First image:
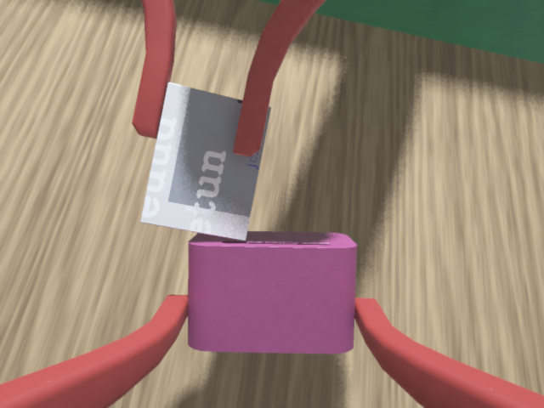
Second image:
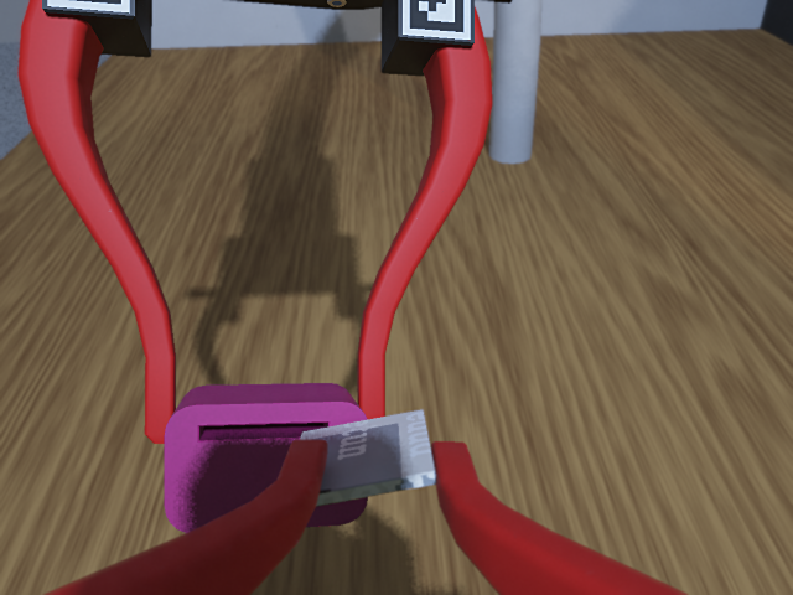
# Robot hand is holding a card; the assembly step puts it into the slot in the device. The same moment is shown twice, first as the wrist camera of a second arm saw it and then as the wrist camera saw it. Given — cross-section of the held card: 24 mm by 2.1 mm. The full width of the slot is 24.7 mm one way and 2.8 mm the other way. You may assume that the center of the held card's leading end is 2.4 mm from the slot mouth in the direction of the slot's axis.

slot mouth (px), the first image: (276, 243)
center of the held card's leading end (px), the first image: (193, 231)
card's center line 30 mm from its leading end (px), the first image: (218, 104)
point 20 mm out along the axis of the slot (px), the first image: (277, 156)
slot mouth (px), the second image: (265, 431)
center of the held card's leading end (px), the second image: (363, 425)
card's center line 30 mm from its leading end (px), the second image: (358, 487)
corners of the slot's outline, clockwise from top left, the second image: (199, 426), (328, 422), (328, 436), (199, 440)
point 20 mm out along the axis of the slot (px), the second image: (265, 458)
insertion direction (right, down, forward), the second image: [-0.19, -0.03, 0.98]
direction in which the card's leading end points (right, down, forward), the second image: [-0.02, -0.13, 0.99]
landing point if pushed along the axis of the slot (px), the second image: (361, 422)
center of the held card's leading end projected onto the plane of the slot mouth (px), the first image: (193, 242)
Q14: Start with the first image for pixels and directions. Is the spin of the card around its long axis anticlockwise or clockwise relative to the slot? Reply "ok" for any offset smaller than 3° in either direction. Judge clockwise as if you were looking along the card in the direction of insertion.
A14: anticlockwise
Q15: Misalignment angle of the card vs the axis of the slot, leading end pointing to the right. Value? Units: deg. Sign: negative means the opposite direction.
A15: -10.4
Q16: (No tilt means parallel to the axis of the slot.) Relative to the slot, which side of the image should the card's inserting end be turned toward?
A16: Right
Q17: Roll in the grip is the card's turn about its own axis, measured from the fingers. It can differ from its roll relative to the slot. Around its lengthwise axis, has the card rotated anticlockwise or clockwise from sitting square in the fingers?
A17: anticlockwise
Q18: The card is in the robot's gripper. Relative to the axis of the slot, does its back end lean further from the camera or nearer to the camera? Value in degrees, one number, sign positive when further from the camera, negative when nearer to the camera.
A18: 5.0
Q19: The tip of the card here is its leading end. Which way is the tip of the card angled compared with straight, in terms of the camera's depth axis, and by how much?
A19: Toward the camera, 5.0°
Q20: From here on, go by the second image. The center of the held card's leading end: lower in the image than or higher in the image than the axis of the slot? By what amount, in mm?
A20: higher, 0.9 mm
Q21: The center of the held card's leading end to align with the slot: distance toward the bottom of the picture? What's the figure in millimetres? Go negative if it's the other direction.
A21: 0.9
